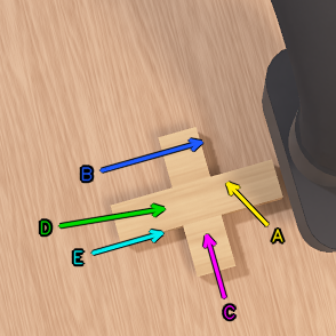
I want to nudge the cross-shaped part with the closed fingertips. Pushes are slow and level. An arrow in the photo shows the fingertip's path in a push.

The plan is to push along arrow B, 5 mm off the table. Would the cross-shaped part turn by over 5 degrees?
Yes
